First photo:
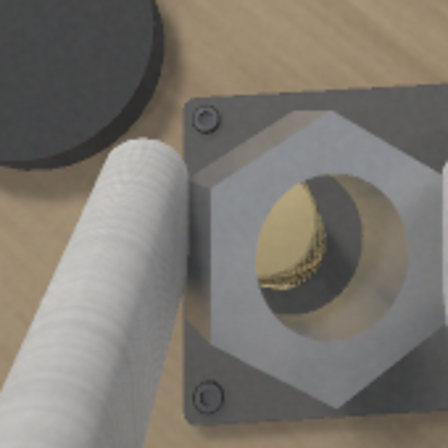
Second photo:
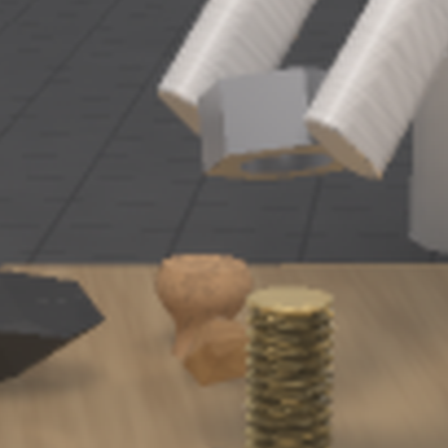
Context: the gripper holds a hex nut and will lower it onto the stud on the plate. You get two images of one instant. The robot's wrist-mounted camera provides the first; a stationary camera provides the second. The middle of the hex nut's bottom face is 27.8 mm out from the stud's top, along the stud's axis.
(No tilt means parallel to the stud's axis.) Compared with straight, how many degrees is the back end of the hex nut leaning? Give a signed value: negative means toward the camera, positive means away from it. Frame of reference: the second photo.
+22°
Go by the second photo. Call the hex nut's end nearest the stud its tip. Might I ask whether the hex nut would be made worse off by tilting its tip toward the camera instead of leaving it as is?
Yes
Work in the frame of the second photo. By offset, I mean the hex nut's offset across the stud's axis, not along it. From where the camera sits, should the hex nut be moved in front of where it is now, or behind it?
in front
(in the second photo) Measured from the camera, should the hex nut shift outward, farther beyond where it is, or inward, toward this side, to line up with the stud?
Inward
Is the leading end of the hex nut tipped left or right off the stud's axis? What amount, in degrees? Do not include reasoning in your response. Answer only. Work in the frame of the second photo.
Right, 6°
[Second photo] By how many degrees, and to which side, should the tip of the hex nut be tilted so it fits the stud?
6° to the left
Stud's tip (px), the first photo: (261, 220)
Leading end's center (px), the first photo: (295, 240)
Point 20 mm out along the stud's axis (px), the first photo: (250, 208)
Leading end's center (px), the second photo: (286, 163)
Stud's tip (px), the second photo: (290, 297)
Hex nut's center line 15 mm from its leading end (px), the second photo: (279, 96)
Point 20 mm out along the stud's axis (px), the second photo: (292, 206)
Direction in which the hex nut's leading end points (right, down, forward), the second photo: [0.10, 0.99, -0.10]
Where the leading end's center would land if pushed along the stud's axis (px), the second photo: (284, 287)
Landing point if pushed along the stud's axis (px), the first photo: (304, 252)
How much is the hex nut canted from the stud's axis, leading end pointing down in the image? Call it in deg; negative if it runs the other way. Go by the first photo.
-11
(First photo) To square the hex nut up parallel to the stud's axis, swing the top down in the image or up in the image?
Up
